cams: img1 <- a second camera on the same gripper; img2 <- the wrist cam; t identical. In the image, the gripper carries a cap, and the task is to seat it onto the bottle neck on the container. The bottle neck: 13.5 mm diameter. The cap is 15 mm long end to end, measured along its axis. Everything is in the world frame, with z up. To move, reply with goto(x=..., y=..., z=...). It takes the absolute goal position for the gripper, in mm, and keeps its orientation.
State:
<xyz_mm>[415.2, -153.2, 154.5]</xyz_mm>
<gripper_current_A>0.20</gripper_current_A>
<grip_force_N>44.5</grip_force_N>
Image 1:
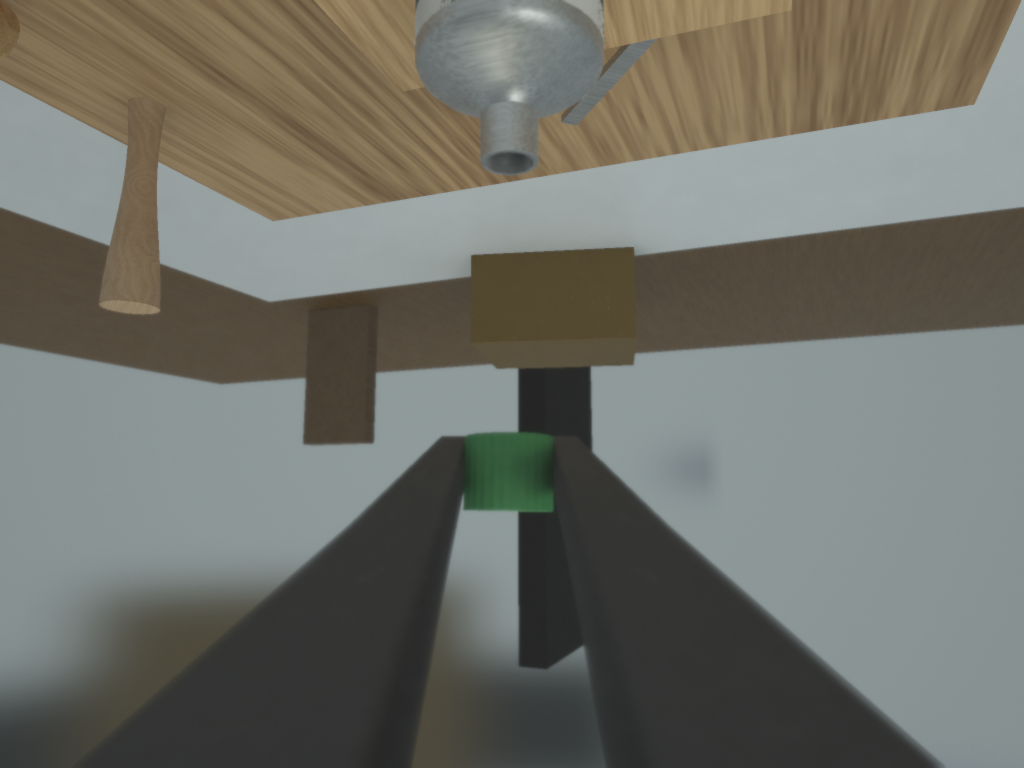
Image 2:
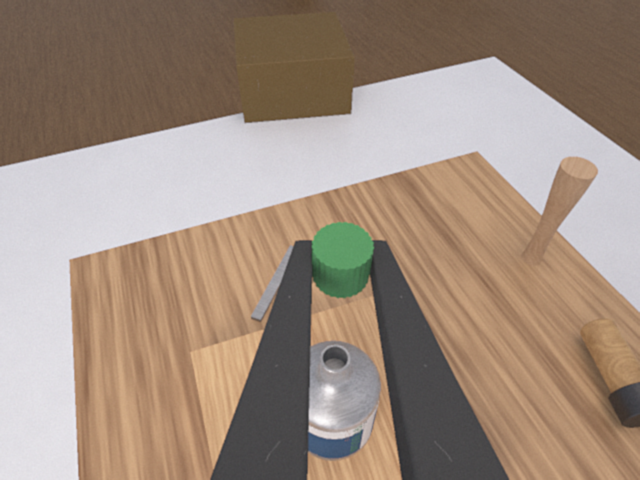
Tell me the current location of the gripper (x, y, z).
[415.2, -153.2, 154.5]
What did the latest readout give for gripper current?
0.20 A
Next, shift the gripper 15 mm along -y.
goto(x=415.2, y=-168.2, z=154.5)
